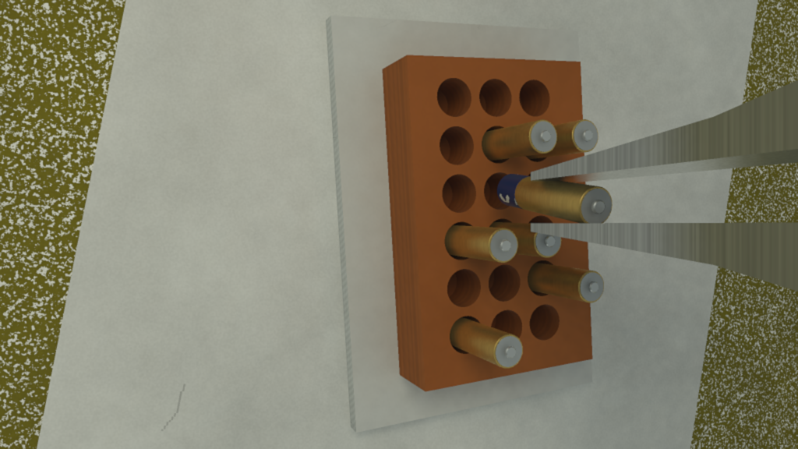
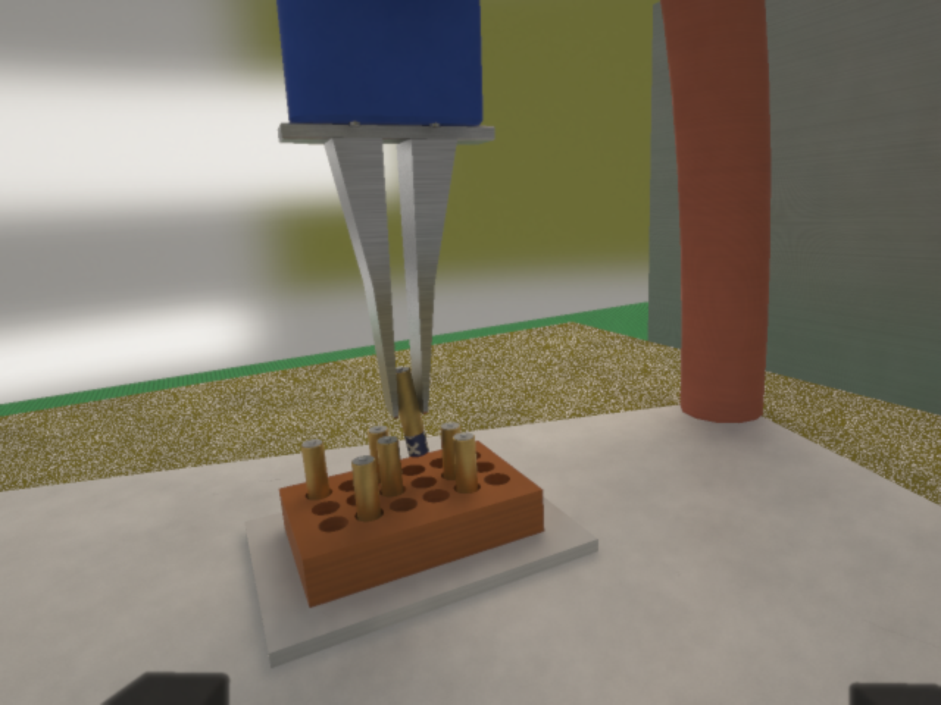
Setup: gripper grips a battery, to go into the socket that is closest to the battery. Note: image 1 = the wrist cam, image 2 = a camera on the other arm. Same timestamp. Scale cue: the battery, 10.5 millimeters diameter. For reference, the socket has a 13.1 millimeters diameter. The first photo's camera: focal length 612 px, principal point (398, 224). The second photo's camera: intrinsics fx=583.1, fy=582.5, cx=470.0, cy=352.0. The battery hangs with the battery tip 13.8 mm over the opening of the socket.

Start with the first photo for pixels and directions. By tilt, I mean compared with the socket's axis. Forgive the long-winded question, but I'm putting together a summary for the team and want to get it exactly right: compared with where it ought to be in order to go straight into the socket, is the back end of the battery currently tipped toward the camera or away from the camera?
Toward
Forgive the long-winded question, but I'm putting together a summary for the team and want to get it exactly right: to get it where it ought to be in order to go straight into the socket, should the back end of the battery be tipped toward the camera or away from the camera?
Away
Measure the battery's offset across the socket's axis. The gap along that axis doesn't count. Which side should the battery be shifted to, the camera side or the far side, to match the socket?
The far side, 4.6 mm.
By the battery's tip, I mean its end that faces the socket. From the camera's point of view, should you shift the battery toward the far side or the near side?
The far side
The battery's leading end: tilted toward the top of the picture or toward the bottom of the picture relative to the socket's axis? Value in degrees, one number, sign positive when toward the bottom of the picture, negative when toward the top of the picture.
-7
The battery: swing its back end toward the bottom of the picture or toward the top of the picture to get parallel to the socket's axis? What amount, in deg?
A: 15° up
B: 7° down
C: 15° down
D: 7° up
D
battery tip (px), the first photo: (510, 189)
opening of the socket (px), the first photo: (500, 191)
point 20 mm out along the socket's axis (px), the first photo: (533, 189)
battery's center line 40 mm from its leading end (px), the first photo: (587, 204)
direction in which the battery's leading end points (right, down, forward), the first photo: [-0.34, -0.15, 0.93]
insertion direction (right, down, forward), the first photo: [-0.39, -0.03, 0.92]
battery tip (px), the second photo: (419, 453)
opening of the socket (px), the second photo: (423, 482)
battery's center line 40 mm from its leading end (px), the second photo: (401, 377)
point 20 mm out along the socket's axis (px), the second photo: (420, 444)
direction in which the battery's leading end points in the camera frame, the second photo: [0.19, 0.95, 0.24]
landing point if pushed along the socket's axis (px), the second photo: (421, 478)
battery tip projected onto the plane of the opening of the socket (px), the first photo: (488, 190)
